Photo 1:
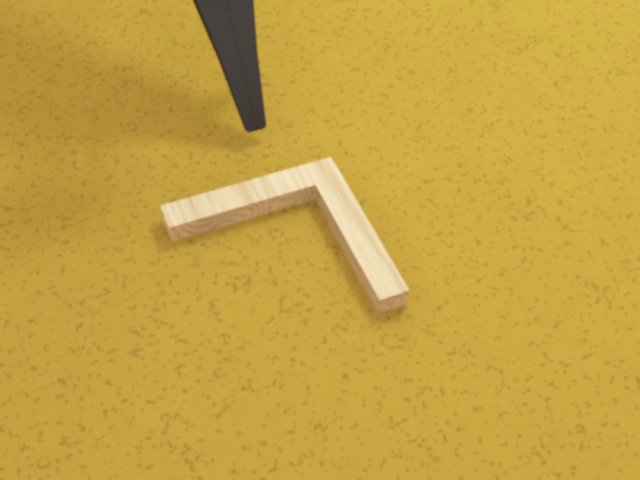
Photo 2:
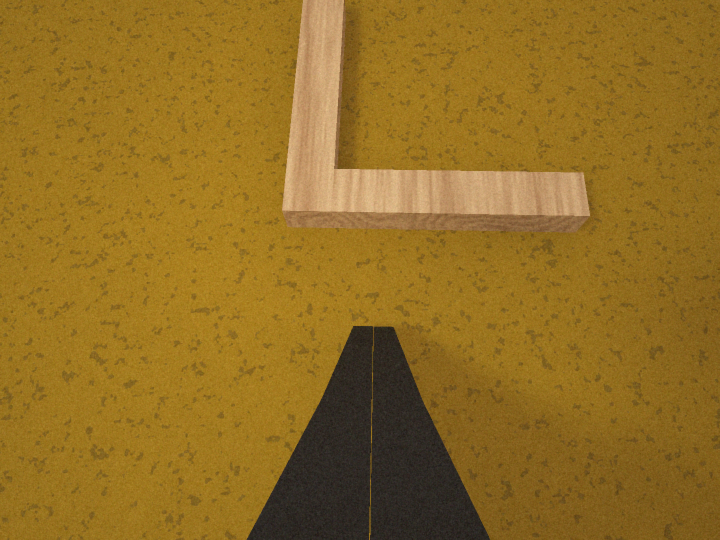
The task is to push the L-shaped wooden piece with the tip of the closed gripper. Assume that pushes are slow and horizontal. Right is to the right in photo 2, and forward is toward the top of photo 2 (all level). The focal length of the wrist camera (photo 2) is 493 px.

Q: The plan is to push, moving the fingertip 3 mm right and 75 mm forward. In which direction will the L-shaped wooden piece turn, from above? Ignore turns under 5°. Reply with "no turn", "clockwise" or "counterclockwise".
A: no turn

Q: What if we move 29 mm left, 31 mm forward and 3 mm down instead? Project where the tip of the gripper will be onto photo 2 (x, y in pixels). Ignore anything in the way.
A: (294, 254)

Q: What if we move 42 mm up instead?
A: (373, 292)

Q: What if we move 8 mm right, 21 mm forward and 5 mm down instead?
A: (394, 279)
